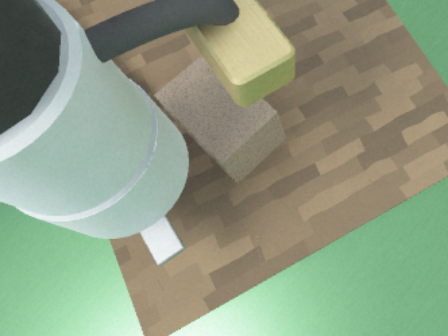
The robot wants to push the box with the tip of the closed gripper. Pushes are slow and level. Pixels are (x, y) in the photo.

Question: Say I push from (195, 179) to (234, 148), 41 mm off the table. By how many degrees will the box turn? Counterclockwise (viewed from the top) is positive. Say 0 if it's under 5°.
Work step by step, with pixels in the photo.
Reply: In the photo, it goes mostly right.
The center of mass is at (223, 117). Projected to the push's height, it's at (218, 108).
The push's line passes below the center of mass.
Pushing right, below the center of mass, turns it counterclockwise.
Answer: 24
